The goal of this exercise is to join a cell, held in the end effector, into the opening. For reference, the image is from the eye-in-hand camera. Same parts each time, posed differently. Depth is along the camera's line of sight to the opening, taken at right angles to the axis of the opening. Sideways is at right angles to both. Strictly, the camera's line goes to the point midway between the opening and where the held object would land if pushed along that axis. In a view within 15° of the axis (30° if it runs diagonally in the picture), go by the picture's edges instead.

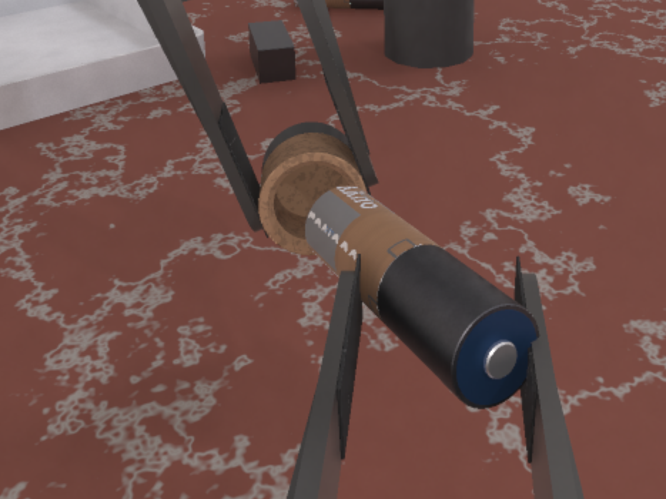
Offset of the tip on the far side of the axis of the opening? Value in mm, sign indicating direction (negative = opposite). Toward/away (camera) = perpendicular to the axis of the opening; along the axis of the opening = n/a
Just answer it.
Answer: 2.2
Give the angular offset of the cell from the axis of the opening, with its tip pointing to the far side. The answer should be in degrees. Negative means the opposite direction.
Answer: -2
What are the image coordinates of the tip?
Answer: (340, 222)
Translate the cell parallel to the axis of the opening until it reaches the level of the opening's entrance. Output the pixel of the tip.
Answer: (338, 209)

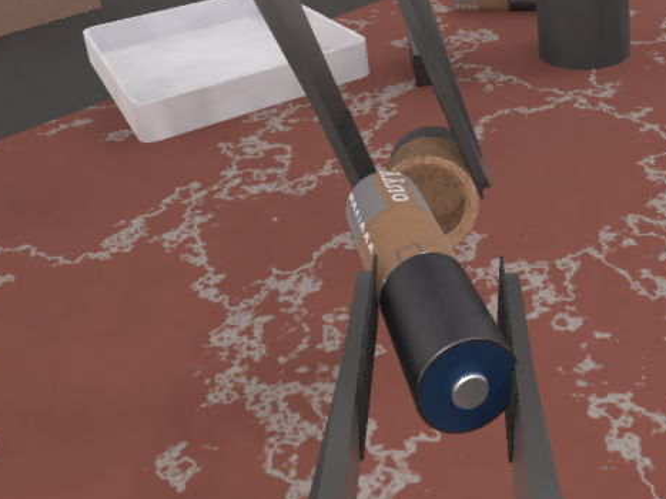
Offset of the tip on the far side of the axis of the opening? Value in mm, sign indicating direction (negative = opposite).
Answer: -3.1
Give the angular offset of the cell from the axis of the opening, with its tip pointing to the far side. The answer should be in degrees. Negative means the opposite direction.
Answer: -2
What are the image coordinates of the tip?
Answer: (383, 205)
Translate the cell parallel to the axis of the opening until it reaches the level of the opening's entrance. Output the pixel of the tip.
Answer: (389, 185)

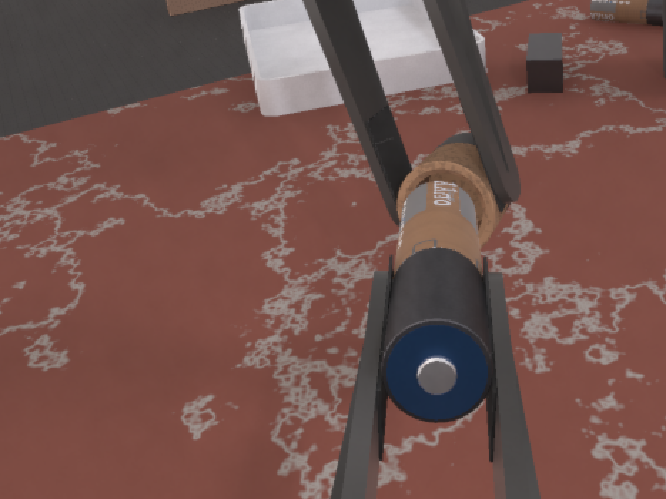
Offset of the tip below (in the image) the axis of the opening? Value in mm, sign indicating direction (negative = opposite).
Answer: -3.3
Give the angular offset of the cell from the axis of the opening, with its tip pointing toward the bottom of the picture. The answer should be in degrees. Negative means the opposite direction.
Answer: 0
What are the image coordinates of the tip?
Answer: (438, 216)
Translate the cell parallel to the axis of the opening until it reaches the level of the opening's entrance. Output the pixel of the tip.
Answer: (452, 199)

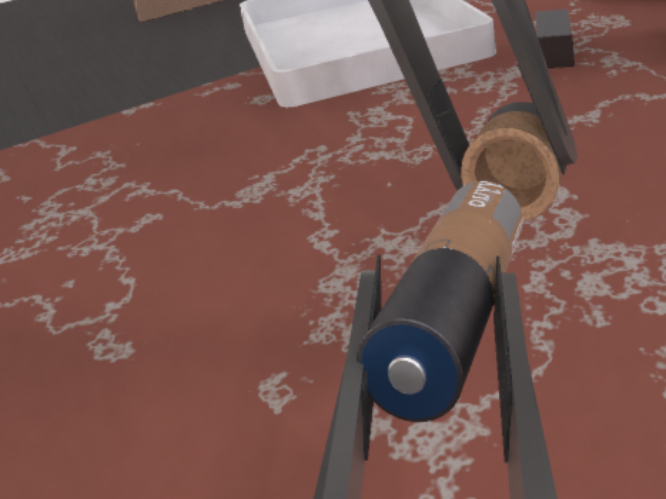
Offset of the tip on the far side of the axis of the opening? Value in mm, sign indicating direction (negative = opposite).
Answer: 2.6
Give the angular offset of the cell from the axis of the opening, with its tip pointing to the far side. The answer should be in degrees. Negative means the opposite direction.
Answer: 0
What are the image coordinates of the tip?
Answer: (485, 216)
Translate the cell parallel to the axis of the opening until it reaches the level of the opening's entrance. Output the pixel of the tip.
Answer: (502, 182)

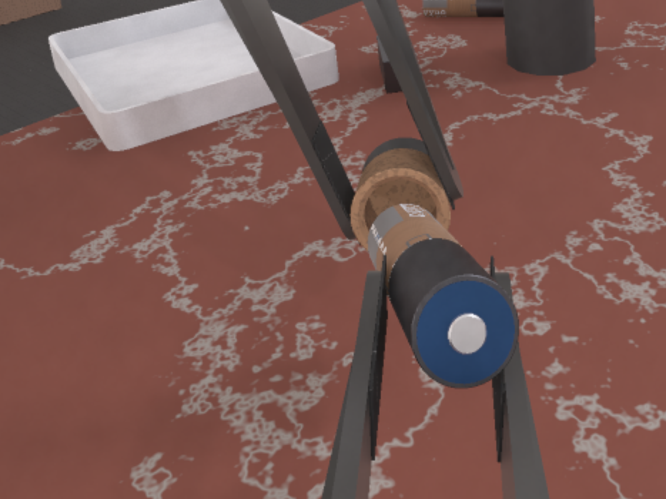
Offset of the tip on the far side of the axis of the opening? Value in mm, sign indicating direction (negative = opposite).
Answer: -1.0
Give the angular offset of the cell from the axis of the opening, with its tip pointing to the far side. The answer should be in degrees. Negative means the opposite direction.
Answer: 12
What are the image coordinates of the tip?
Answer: (404, 241)
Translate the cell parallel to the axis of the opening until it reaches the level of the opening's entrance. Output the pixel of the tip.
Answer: (407, 214)

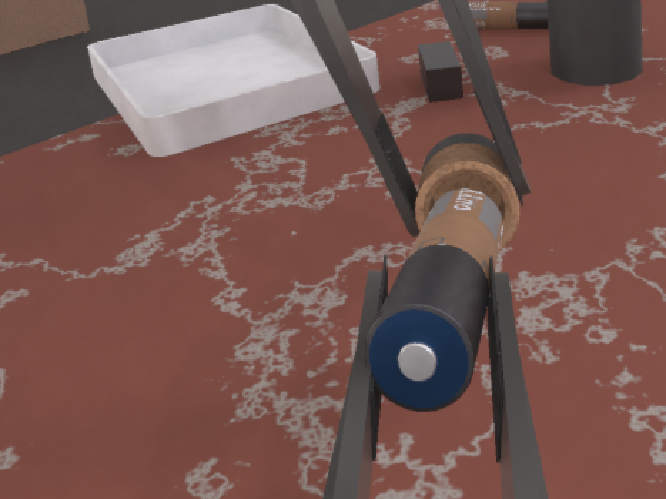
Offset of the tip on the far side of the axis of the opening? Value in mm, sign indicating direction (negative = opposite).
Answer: 0.0
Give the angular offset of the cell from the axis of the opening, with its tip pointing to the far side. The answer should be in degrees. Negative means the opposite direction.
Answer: 2
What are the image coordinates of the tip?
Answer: (465, 224)
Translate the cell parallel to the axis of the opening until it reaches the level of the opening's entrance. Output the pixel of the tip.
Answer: (465, 212)

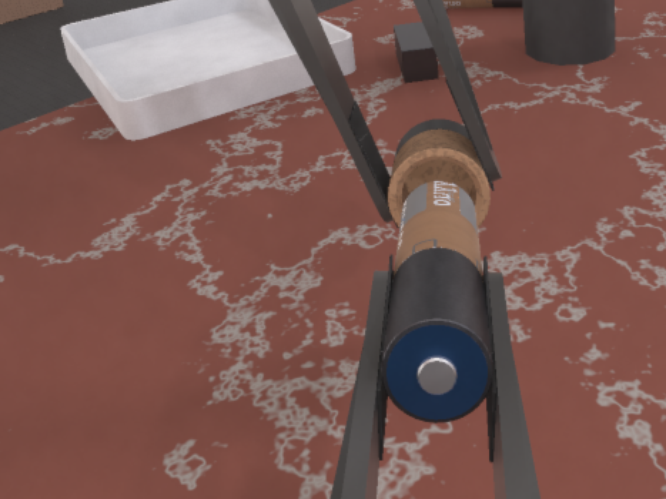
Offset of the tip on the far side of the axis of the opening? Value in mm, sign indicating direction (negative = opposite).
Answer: 0.0
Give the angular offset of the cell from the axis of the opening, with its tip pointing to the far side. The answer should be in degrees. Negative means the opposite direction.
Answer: 0
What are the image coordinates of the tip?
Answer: (438, 216)
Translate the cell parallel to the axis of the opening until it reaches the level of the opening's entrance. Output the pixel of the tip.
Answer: (439, 197)
